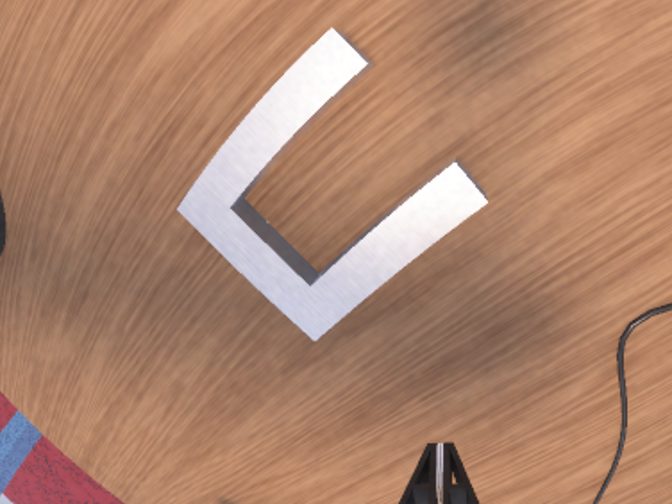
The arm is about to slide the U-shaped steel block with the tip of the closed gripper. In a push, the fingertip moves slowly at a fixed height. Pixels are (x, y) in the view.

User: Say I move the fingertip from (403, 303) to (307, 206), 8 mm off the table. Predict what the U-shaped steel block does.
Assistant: It slides along with almost no turn.
